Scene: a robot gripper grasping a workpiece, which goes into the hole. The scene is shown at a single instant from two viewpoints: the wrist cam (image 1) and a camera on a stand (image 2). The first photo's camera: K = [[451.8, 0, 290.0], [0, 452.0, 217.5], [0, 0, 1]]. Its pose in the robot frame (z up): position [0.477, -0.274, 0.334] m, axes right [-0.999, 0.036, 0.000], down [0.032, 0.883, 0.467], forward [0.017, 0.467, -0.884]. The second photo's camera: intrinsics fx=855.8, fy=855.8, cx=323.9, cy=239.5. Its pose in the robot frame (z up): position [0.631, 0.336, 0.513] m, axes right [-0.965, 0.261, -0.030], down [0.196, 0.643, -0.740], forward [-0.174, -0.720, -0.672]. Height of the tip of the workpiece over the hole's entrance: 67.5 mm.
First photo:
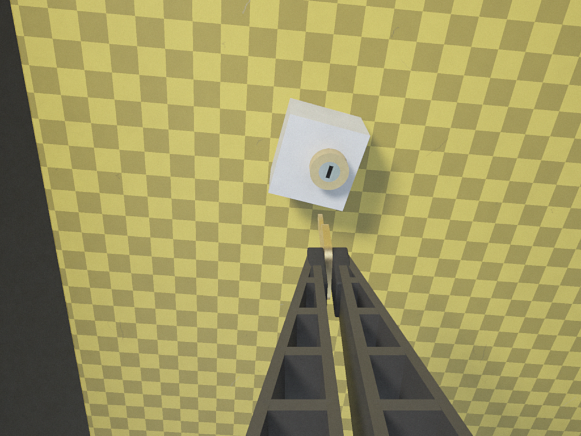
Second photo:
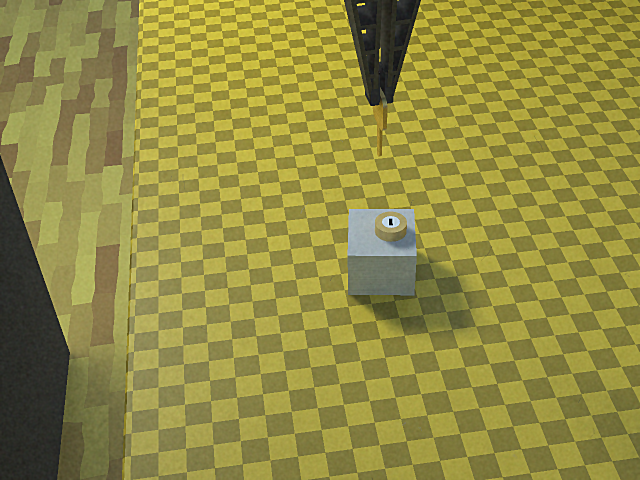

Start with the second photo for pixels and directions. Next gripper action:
Turn the workpiece 15 degrees clockwise, as seen from its rear end. Move the workpiece 11 mm right and 1 mm to the far side. Then slide it straight in.
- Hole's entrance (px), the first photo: [329, 172]
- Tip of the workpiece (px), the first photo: [319, 216]
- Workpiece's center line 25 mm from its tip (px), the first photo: [322, 240]
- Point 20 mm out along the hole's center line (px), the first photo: [331, 184]
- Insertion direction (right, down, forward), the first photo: [0.00, -0.47, 0.88]
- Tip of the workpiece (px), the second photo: [379, 155]
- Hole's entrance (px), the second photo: [390, 221]
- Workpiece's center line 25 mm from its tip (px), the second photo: [379, 128]
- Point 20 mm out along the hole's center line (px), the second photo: [391, 203]
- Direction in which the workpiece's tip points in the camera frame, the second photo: [0.03, 0.74, 0.67]
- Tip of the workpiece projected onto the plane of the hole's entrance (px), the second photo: [377, 222]
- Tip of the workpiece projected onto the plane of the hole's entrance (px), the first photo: [314, 168]
